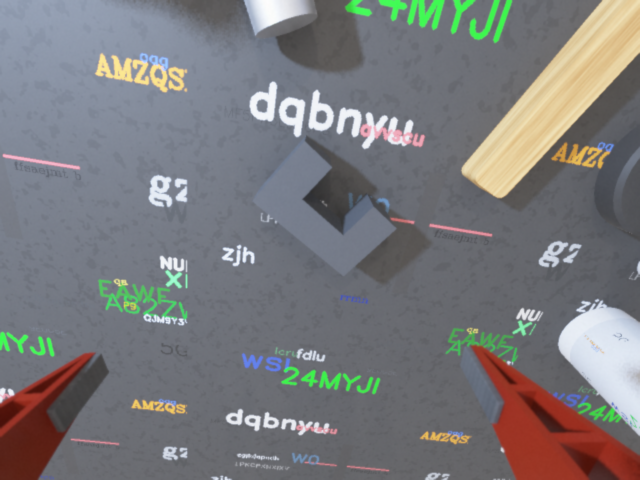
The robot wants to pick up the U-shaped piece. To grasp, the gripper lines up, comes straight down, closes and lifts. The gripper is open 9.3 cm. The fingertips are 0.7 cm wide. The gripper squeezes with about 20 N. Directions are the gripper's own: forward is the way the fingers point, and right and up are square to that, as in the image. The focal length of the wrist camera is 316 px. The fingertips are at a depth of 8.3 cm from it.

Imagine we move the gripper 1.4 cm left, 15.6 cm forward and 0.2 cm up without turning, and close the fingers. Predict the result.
It's held firmly, and lifts cleanly.
